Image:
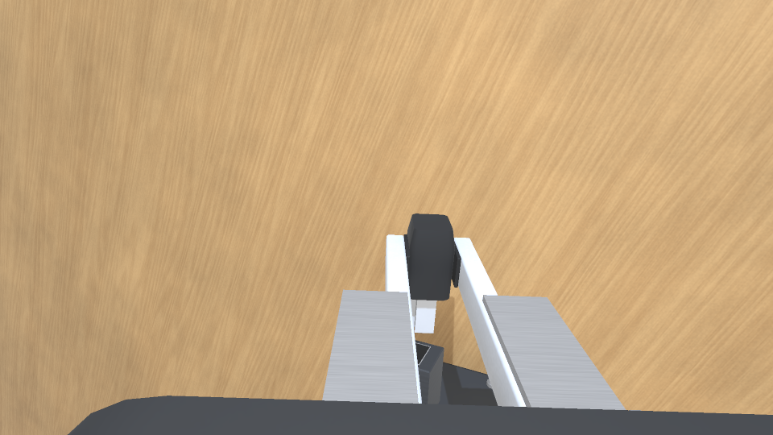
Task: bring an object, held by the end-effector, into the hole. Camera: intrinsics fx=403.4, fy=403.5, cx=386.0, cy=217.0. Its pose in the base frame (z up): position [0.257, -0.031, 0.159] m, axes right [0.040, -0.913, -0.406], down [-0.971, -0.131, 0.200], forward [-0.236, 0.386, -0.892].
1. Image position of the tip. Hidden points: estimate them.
[422, 323]

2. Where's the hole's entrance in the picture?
[415, 352]

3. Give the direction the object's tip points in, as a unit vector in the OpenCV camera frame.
[-0.04, 0.94, 0.35]

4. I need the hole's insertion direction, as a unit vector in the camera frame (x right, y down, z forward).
[-0.04, 0.97, 0.24]

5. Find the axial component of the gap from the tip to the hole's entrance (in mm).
6.9 mm

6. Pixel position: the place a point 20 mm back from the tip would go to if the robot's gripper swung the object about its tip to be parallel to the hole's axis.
[426, 272]

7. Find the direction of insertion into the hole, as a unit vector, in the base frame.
[-1.00, 0.00, 0.00]

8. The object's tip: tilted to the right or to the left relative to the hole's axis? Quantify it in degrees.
Left, 1 degree

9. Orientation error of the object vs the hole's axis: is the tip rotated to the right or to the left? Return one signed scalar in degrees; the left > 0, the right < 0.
1

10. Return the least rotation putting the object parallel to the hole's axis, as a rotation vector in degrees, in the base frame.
[0, 6, 3]

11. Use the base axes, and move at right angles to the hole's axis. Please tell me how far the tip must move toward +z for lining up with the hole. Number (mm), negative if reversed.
8.5

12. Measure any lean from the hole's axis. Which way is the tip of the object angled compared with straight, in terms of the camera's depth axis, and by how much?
Away from the camera, 7°

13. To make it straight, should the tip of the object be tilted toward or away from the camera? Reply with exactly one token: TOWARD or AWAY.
TOWARD

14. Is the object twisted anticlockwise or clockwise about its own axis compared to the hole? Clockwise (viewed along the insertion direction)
Anticlockwise

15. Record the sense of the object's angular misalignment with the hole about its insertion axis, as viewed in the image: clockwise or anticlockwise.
anticlockwise

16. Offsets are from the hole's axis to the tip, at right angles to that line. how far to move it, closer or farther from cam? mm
closer, 8.3 mm

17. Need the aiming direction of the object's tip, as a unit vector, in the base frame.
[-0.99, 0.05, -0.11]

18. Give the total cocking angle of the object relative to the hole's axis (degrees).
7 degrees
